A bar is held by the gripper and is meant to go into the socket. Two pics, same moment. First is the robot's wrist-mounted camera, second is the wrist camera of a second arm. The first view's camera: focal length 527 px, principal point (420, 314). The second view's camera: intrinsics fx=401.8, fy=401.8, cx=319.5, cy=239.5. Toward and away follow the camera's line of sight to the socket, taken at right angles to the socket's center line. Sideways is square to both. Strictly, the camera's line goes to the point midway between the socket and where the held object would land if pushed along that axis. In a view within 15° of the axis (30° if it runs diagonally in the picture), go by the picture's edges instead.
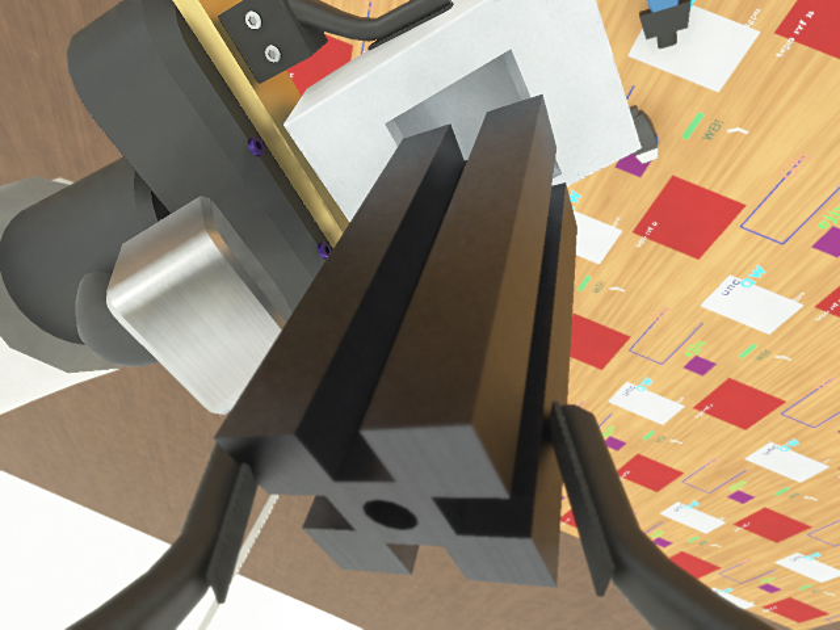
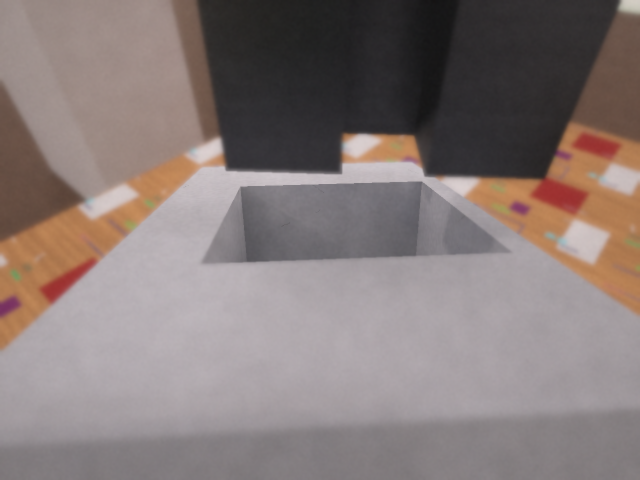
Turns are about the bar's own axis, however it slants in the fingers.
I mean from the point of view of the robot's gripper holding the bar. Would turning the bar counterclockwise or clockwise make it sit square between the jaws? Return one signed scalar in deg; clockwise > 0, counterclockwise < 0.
+24
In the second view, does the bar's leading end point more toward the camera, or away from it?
Away
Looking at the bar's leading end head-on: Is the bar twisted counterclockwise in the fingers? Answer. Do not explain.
No
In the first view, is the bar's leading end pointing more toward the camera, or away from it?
Away
